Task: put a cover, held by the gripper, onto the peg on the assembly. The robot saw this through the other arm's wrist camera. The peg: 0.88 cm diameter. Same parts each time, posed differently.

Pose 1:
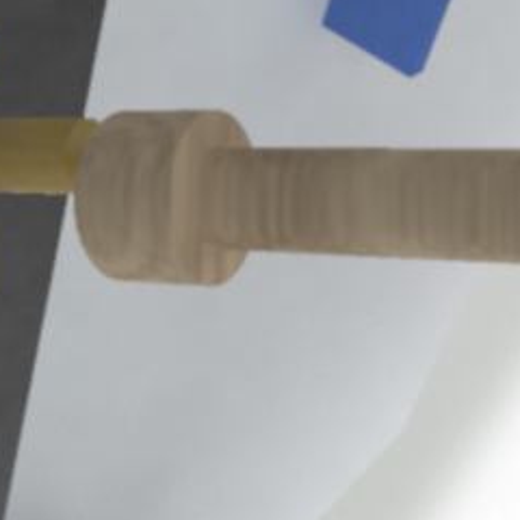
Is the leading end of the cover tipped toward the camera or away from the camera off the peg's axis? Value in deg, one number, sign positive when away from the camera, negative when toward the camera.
0
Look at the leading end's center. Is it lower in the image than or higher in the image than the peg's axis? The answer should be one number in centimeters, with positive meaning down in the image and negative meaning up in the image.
+0.4
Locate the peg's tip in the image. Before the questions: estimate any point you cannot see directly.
(100, 156)
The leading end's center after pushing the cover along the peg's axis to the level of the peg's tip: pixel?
(90, 194)
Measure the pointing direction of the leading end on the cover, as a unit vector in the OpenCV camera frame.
[-0.92, -0.01, 0.39]

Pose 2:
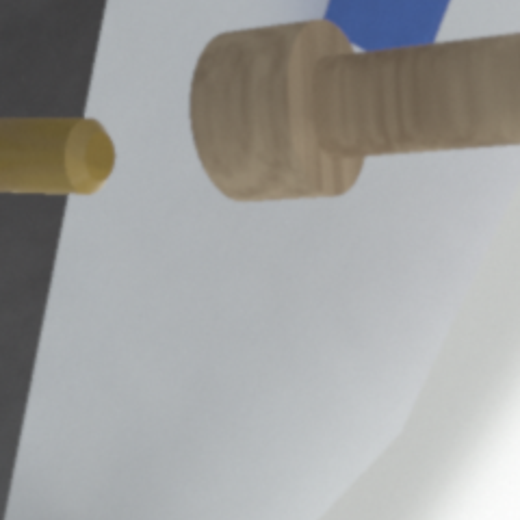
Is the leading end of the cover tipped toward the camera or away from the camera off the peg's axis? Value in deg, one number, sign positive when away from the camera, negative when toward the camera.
+3
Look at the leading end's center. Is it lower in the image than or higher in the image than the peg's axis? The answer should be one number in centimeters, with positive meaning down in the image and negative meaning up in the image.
-0.5
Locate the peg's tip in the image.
(100, 156)
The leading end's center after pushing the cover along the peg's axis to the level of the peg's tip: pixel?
(115, 117)
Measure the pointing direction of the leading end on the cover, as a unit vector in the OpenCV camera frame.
[-0.90, 0.07, 0.43]

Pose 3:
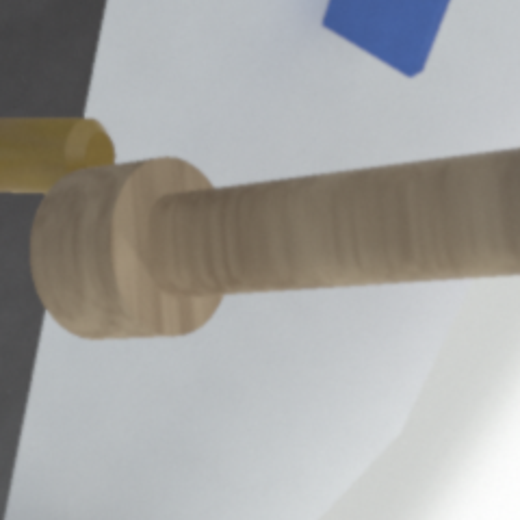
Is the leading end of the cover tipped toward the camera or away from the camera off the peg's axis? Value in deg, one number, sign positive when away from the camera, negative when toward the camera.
+9
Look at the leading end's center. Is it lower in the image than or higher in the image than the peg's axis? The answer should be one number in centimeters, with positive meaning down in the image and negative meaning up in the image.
+1.1
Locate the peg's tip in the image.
(100, 156)
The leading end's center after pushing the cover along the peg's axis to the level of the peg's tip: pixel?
(80, 252)
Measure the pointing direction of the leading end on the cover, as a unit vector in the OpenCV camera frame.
[-0.85, 0.12, 0.51]

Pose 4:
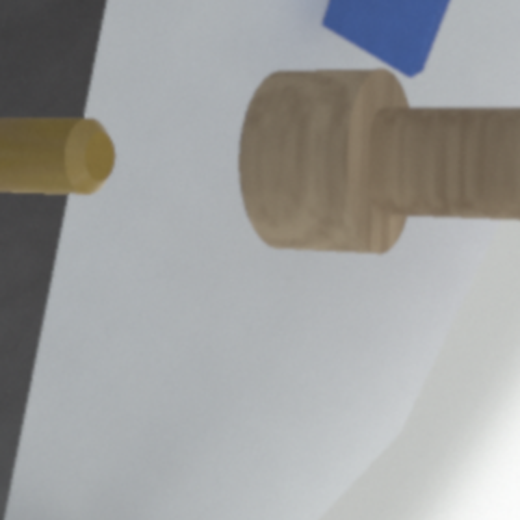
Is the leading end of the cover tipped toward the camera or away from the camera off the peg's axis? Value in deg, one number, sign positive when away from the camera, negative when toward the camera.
0
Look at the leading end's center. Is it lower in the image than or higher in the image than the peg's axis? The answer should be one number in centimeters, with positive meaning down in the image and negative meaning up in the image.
0.0
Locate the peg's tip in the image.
(100, 156)
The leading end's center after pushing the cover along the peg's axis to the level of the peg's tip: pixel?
(100, 156)
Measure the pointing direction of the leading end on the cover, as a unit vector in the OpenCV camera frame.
[-0.92, -0.01, 0.39]

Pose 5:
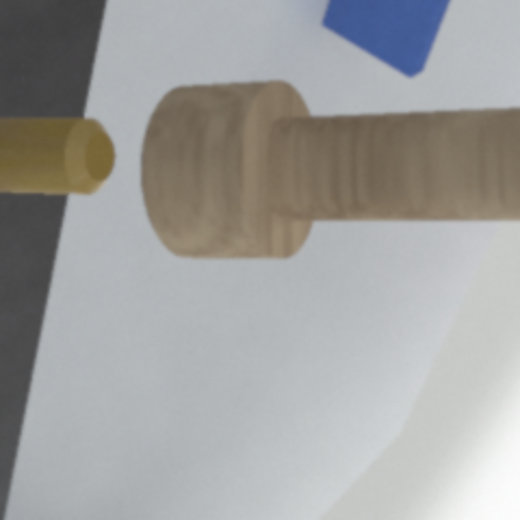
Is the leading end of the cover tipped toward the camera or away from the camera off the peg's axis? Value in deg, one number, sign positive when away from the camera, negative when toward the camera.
-1
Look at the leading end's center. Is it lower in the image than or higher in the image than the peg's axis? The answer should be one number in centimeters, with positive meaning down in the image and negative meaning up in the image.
+0.2
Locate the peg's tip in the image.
(100, 156)
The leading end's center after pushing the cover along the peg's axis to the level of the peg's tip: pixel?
(97, 169)
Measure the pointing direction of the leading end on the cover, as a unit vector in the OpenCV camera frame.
[-0.93, 0.03, 0.37]

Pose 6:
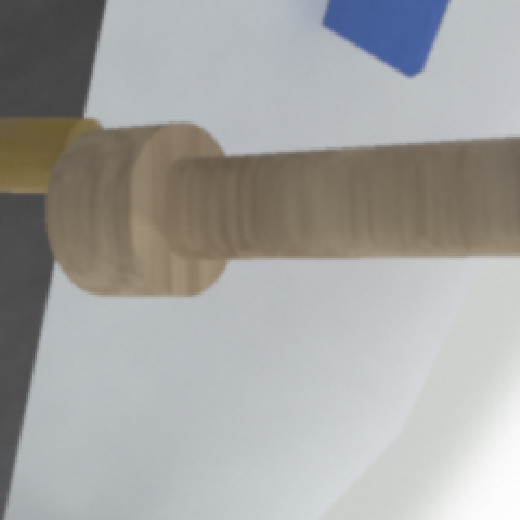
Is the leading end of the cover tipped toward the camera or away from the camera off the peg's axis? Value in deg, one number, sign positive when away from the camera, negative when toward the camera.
+6
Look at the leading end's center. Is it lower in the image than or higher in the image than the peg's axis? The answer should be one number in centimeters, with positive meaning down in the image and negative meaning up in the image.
+0.6
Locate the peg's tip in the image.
(100, 156)
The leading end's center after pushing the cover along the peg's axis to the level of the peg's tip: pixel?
(95, 211)
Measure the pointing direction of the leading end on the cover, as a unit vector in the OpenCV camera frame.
[-0.87, 0.05, 0.48]

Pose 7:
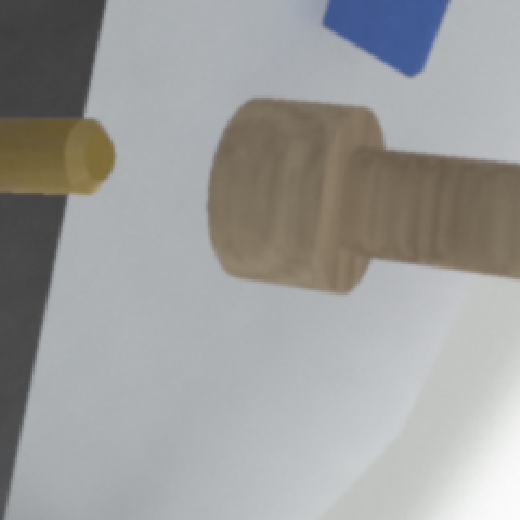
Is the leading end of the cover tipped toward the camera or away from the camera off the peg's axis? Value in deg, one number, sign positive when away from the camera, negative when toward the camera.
-3
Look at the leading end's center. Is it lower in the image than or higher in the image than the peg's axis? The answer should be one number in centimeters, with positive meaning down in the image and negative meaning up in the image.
+0.3
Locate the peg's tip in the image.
(100, 156)
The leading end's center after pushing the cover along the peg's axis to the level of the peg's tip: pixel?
(80, 182)
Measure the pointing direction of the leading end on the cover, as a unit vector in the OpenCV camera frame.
[-0.93, -0.10, 0.34]

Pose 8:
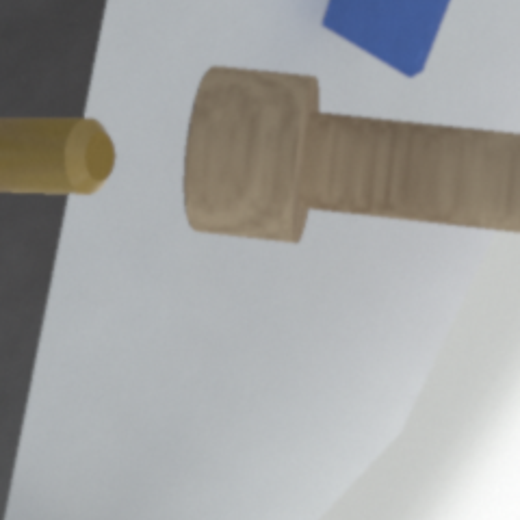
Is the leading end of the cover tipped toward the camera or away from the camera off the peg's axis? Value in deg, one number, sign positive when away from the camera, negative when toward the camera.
-19
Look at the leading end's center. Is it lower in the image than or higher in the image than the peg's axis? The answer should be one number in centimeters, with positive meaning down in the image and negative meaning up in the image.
-0.1
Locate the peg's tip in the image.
(100, 156)
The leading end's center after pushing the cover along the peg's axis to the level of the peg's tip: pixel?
(118, 147)
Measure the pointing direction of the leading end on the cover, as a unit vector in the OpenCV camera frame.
[-0.99, -0.11, 0.07]
